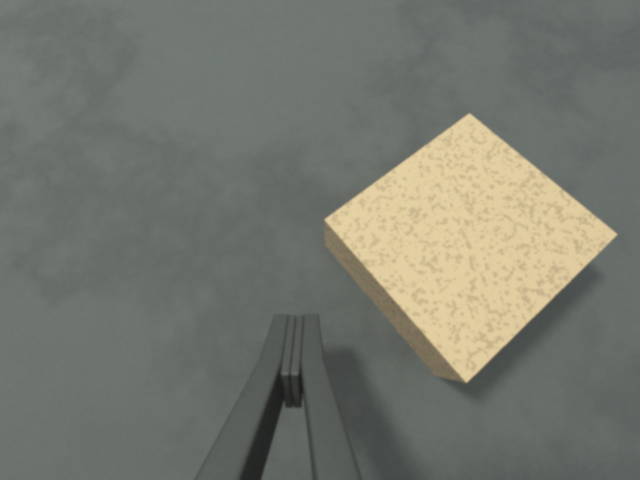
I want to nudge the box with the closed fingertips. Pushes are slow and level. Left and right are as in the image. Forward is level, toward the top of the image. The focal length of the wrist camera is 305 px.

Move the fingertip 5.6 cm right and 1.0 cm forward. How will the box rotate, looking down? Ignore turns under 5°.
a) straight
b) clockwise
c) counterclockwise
c

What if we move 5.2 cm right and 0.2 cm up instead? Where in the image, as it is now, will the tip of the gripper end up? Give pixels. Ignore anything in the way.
[447, 330]

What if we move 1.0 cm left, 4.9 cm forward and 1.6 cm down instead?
[281, 221]

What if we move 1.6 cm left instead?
[252, 331]

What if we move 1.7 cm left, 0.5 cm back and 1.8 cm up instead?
[234, 344]
